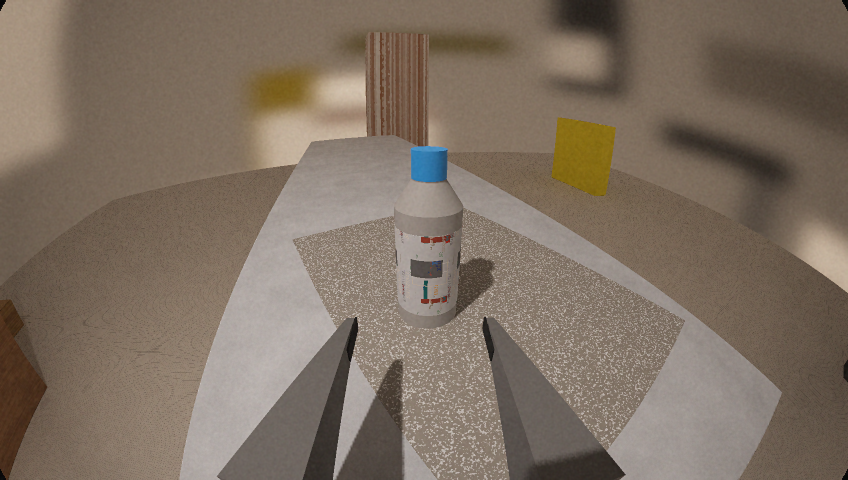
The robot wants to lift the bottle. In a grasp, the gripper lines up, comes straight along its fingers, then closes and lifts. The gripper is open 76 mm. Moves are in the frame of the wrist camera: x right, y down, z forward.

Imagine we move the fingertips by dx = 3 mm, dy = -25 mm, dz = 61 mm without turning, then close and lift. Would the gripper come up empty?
Yes

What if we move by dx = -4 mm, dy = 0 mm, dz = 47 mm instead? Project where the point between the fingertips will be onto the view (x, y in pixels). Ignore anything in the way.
[415, 306]

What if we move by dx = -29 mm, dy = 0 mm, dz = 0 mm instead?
[372, 323]

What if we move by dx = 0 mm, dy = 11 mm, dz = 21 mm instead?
[420, 331]

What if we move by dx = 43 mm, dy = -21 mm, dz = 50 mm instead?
[477, 277]

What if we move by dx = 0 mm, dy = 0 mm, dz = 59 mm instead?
[421, 303]

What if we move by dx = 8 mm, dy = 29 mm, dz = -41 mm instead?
[435, 400]

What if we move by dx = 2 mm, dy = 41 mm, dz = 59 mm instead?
[423, 351]

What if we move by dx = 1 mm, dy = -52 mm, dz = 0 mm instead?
[421, 236]
